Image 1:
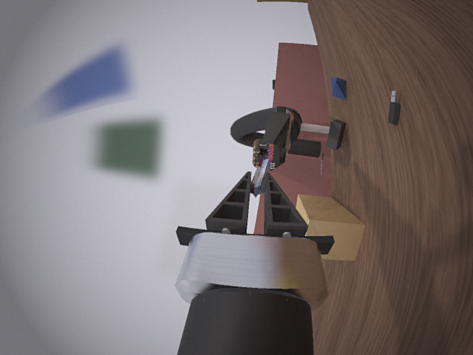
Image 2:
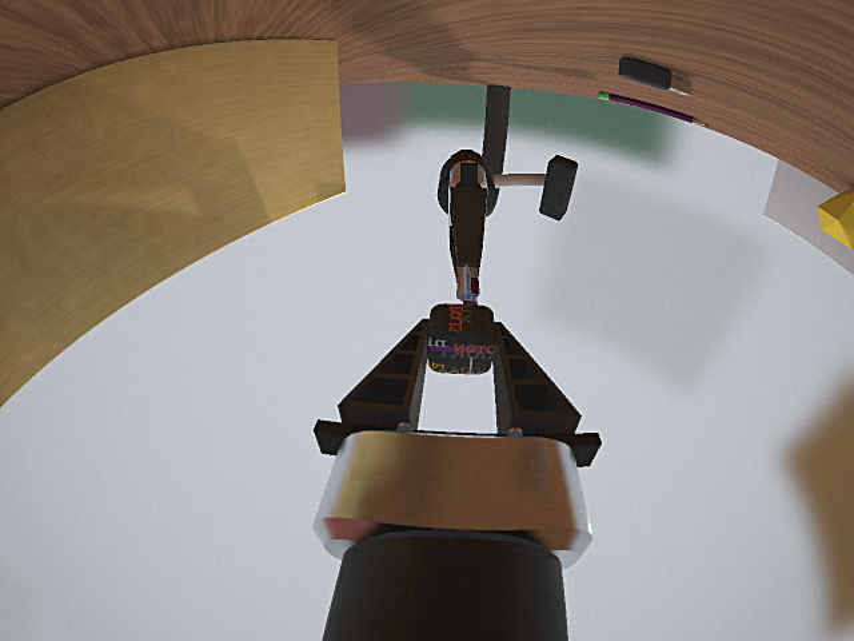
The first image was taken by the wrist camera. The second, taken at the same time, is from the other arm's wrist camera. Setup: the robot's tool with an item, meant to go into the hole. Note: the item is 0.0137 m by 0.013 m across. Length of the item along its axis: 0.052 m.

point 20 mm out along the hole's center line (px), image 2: [471, 305]
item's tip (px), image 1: [264, 163]
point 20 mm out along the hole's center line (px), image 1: [263, 160]
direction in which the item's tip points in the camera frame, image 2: [-0.09, 0.61, -0.79]

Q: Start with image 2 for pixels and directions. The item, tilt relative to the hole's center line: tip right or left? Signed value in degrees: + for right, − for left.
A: 1

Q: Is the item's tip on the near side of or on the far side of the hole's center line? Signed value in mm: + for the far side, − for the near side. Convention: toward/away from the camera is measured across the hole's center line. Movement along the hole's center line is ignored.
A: -0.9
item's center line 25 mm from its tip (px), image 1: [260, 175]
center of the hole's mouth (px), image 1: [263, 152]
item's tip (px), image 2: [468, 299]
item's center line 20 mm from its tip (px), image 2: [468, 281]
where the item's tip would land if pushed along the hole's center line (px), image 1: [264, 153]
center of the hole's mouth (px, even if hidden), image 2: [471, 331]

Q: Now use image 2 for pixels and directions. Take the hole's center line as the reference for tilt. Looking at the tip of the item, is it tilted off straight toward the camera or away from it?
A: Toward

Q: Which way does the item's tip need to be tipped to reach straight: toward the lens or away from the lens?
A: Away from the lens, by 9°.
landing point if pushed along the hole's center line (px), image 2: [468, 330]
